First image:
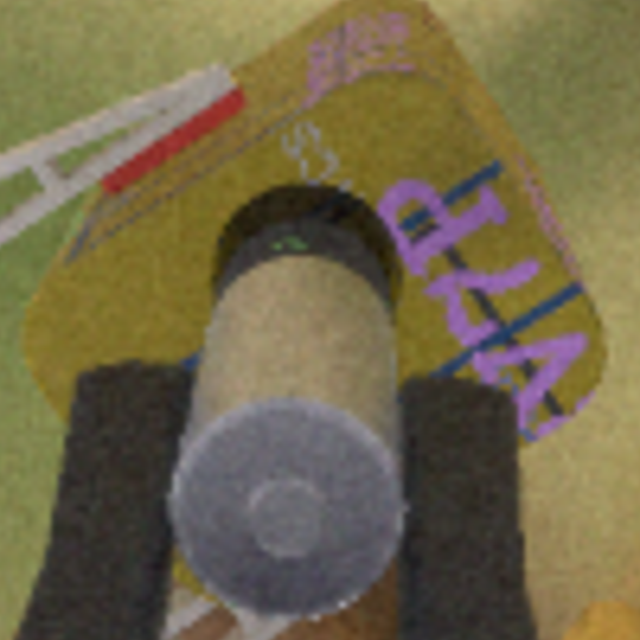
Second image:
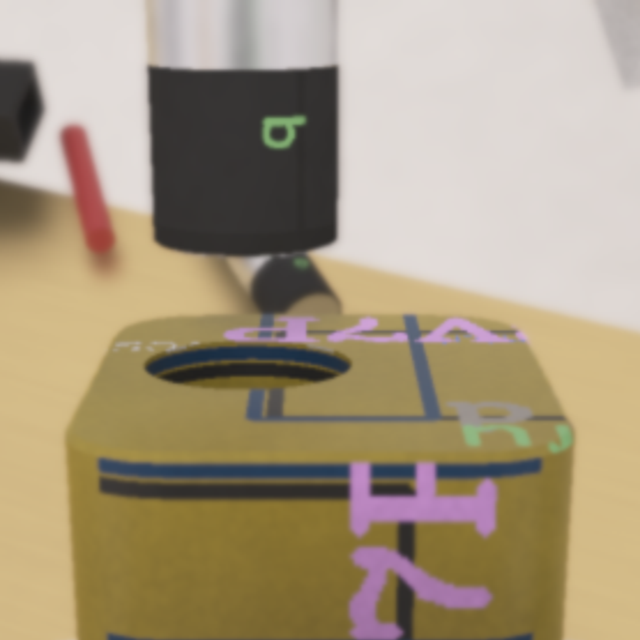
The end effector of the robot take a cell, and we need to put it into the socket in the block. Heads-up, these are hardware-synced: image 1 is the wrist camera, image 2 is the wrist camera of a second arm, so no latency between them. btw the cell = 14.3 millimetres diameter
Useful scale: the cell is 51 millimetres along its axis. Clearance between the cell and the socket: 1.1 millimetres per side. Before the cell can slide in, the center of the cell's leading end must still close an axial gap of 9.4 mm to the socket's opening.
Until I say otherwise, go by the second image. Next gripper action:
It's lined up and straight, so push it straight in.
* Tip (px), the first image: [304, 303]
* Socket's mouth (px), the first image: [306, 275]
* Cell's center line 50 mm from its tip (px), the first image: [287, 511]
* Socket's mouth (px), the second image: [248, 363]
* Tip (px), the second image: [246, 242]
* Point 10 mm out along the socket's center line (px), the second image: [245, 235]
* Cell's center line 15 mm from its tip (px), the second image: [242, 36]
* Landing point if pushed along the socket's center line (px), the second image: [248, 363]
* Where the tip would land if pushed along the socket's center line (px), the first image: [306, 275]
